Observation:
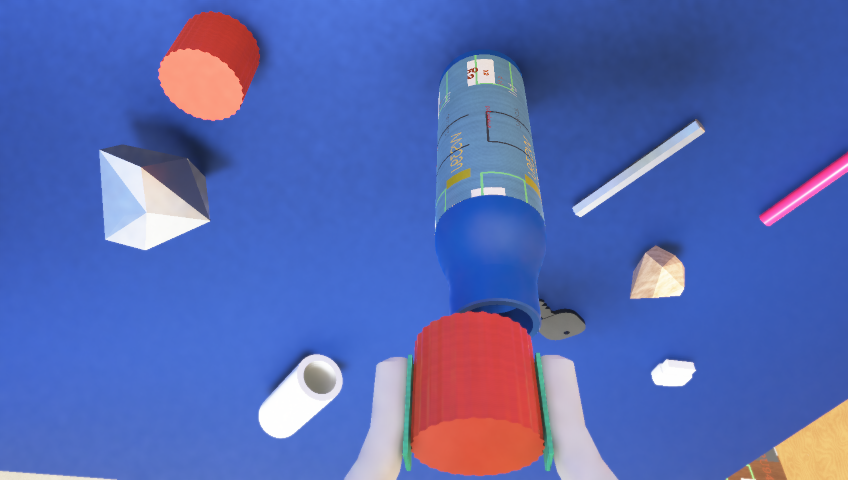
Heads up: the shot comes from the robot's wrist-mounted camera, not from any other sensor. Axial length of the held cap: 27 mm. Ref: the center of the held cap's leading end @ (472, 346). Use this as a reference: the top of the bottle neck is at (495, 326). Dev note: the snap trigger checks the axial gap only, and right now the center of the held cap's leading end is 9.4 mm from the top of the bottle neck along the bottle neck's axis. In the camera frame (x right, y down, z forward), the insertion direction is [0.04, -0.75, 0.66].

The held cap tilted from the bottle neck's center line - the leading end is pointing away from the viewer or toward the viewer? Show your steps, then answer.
If it were straight, the held cap would be seen about 59° from end-on
It's seen about 56° from end-on
Its tail end leans 59 - 56 = 3° toward the viewer, so its leading end points away from the viewer
So: Away

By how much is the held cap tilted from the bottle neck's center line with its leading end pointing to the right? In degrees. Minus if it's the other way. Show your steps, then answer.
Leading end at (472, 346)
20 mm back along its center line: (475, 419)
If it were straight, that would be at (474, 421)
The difference has a component of 1.0 px to the right
At about 4.31 px/mm, that's 1.0 / 4.31 = 0.2 mm
Its tail end leans asin(0.2 / 20) = 1° that way, so its leading end points to the left
So: -1

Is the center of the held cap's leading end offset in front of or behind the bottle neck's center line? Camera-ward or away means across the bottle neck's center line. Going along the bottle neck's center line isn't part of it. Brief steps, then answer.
Leading end at (472, 346), bottle neck at (495, 326)
Gap along the axis ≈ 9.4 mm
Pushed straight on, it lands at (472, 316)
Its miss has a component of 10.8 px toward the viewer
Scale that way ≈ 2.06 px/mm
Offset = 10.8 / 2.06 = 5.2 mm
So: In front
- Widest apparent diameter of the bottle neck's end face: 89 px
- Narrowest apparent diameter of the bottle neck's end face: 48 px
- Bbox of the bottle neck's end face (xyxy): [451, 300, 539, 349]
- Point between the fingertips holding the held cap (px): (473, 362)
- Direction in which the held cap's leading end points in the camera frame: [0.03, -0.72, 0.70]
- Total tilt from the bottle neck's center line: 3°
